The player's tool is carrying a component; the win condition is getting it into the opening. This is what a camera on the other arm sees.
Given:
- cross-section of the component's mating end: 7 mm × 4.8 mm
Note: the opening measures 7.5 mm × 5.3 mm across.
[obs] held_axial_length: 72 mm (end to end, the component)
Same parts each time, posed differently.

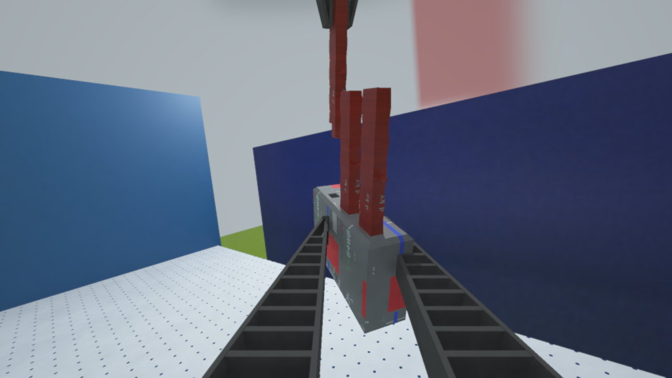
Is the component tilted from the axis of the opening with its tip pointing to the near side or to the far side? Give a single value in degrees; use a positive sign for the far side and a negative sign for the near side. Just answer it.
0.4

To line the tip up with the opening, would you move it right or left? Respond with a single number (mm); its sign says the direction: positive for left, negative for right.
2.1

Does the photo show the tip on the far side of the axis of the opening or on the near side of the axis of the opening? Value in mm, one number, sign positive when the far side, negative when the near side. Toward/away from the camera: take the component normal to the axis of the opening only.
2.0
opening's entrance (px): [334, 195]

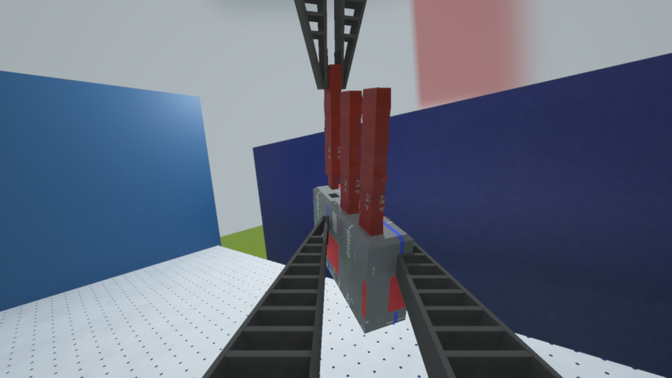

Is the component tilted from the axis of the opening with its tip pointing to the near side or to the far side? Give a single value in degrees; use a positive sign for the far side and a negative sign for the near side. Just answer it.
0.0

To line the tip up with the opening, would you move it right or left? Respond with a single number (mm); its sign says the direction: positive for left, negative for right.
-0.4

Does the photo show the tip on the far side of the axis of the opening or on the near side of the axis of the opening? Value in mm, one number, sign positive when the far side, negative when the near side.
-1.6
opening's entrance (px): [334, 195]

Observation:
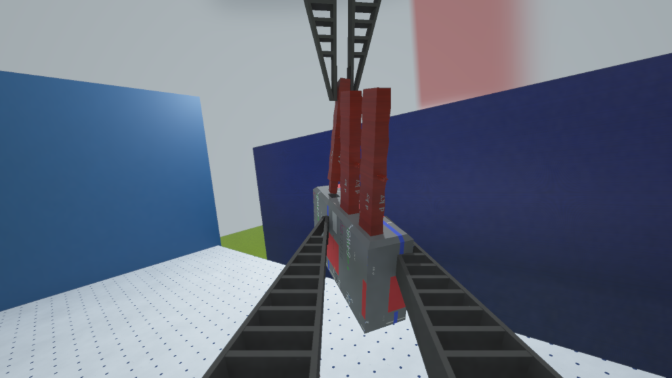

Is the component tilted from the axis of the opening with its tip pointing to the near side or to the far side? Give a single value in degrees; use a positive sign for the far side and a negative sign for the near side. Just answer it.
-10.1

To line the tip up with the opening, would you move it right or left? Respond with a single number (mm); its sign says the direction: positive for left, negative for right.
-1.0

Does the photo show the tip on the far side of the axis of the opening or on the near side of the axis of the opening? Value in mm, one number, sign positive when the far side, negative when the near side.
3.2
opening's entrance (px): [334, 195]

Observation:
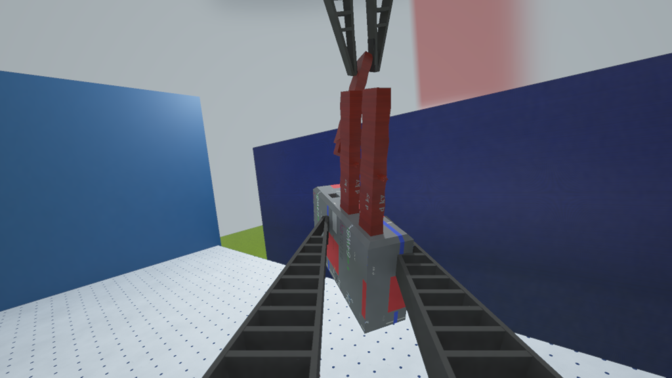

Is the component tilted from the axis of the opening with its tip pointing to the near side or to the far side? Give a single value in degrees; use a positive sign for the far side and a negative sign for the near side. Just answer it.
-29.4

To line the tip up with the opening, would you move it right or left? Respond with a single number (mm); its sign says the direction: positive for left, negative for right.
3.0

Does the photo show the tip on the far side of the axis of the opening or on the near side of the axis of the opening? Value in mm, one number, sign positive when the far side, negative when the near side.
2.6
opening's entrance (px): [334, 195]

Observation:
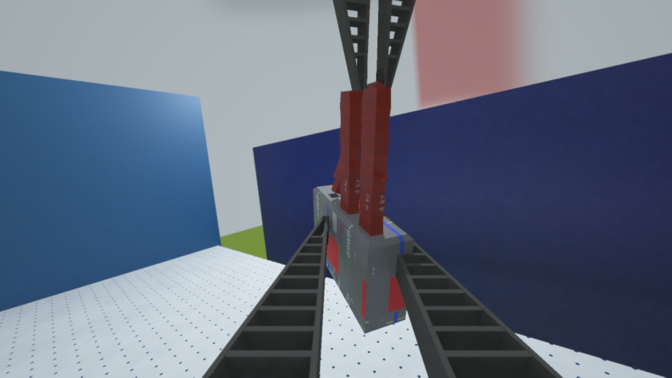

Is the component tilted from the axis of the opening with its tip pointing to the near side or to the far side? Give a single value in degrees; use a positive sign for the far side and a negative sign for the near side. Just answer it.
-13.9

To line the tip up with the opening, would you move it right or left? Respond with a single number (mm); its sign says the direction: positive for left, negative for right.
1.3

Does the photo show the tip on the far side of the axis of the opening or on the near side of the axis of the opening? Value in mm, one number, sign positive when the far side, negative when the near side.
-3.7
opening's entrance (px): [334, 195]

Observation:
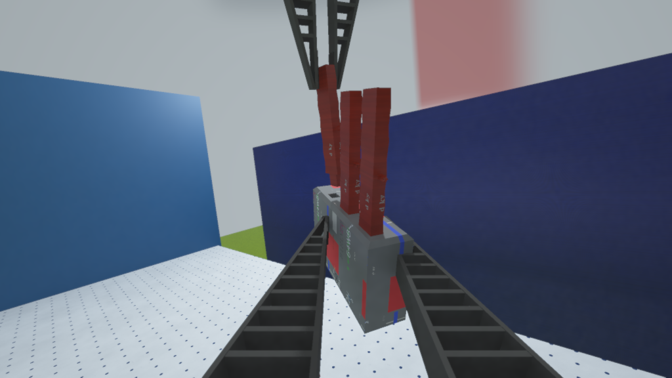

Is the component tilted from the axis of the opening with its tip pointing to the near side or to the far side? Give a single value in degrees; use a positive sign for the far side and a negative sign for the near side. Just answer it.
-3.9

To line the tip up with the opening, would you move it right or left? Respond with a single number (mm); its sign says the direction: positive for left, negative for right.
1.9

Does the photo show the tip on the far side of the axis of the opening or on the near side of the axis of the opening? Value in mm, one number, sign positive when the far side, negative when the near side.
0.9
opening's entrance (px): [334, 195]

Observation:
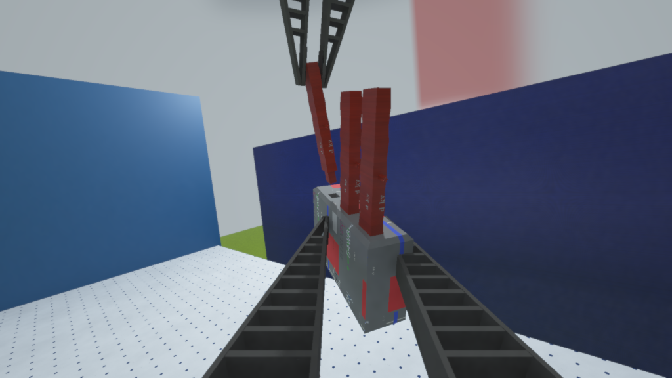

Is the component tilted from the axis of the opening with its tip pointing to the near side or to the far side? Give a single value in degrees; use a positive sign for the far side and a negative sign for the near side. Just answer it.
-1.3

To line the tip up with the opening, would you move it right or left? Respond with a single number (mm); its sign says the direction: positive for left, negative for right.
-1.5

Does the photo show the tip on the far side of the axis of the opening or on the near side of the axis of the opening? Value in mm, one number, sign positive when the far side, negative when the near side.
2.8
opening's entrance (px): [334, 195]

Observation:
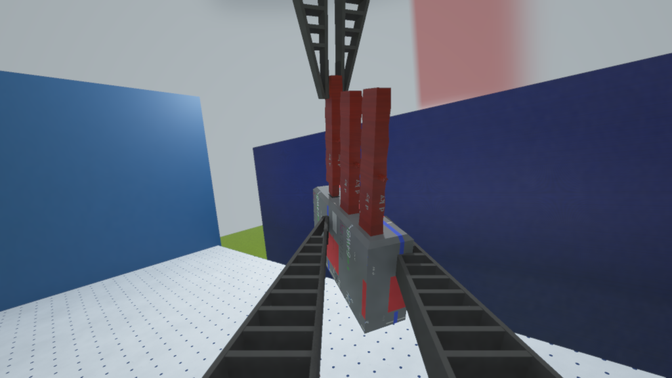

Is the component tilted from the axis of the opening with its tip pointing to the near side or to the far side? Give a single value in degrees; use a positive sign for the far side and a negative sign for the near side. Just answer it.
0.0

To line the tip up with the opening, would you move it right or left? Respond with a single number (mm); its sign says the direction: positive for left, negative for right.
0.0

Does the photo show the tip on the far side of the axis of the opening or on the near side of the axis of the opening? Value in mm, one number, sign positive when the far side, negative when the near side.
0.0
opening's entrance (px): [334, 195]
